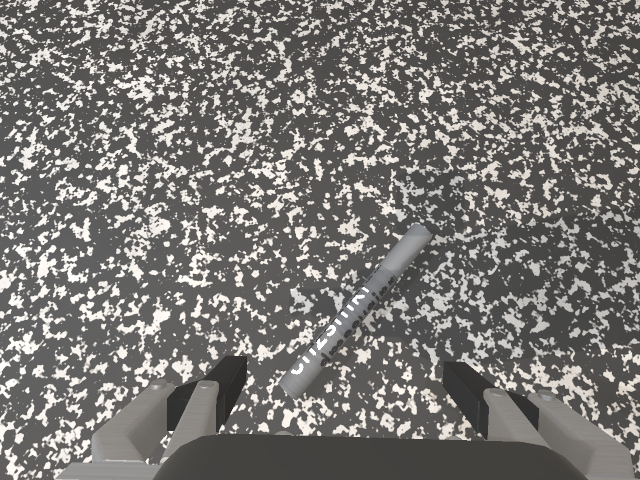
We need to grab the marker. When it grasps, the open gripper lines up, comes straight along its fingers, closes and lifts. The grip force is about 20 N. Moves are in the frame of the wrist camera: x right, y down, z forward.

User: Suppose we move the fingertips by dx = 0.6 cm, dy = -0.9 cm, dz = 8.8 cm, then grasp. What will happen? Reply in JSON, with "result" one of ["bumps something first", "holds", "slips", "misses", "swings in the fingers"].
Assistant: {"result": "slips"}
